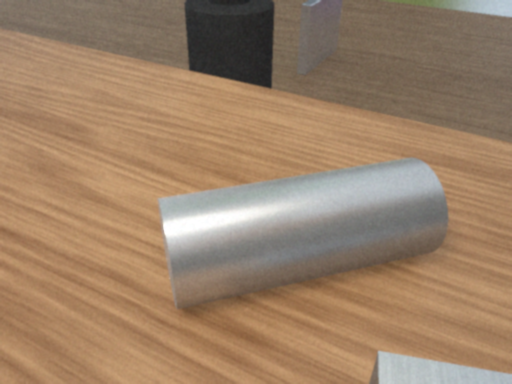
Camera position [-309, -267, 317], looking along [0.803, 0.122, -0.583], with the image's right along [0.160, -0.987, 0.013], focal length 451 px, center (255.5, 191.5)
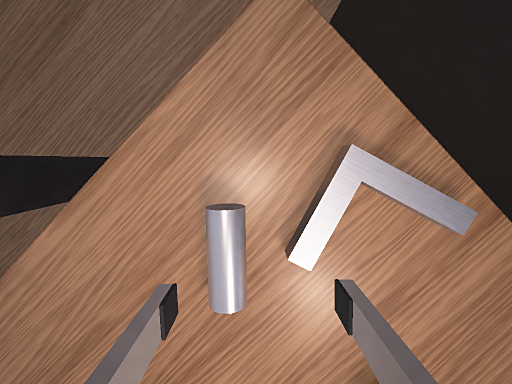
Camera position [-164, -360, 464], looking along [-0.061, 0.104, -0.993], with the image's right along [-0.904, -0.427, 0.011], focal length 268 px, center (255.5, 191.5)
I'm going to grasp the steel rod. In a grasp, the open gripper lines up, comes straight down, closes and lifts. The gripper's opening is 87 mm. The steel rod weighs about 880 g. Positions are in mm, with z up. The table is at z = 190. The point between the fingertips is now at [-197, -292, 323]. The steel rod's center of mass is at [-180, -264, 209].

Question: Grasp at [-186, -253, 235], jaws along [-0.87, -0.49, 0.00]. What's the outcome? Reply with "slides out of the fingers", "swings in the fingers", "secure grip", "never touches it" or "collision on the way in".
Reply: never touches it
